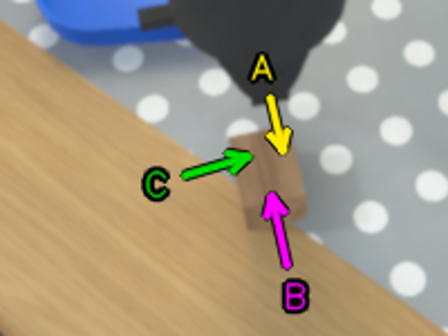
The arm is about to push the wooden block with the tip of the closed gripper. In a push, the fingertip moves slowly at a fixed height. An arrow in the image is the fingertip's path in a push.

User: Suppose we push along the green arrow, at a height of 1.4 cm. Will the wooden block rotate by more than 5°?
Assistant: Yes.
